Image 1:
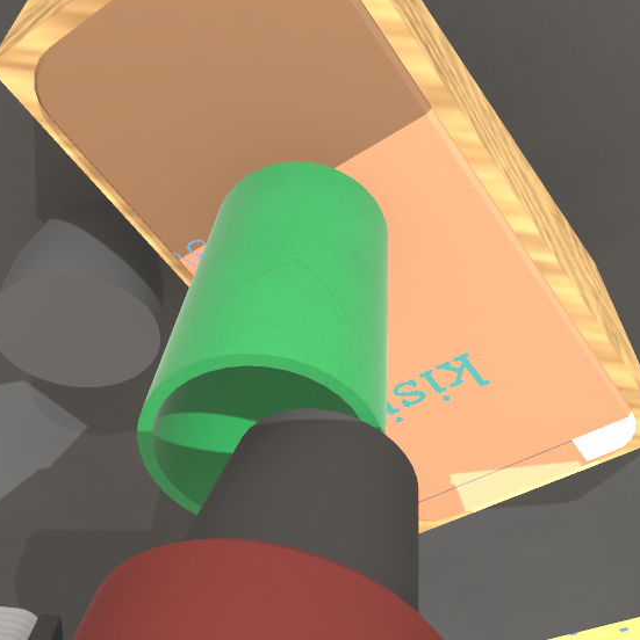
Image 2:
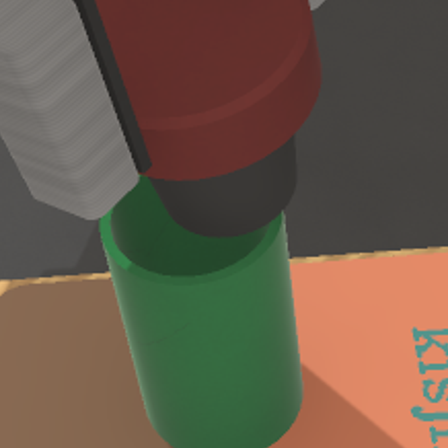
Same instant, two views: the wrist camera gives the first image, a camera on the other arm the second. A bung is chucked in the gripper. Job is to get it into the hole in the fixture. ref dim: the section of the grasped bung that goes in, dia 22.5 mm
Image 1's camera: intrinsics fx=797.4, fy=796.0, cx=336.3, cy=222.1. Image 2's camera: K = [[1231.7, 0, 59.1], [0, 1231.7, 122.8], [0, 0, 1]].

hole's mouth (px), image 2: (190, 214)
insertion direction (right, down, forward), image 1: [0.06, -0.50, 0.86]
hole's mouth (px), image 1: (261, 450)
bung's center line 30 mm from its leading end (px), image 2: (184, 34)

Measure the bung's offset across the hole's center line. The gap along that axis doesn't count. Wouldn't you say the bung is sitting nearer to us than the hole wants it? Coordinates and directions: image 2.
No
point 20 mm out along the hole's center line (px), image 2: (170, 109)
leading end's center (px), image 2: (228, 182)
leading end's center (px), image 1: (325, 479)
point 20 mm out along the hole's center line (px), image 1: (225, 633)
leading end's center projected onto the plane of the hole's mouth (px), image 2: (229, 189)
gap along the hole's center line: 1 mm

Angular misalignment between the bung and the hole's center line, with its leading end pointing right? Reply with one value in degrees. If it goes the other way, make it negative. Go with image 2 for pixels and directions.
5

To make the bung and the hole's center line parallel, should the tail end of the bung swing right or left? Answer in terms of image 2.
right

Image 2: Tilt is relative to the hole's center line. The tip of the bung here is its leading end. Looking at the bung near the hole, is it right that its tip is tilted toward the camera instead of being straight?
No

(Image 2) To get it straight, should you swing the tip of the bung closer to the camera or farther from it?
closer
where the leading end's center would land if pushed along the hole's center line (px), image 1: (326, 469)

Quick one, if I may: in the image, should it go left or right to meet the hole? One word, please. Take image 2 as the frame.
left
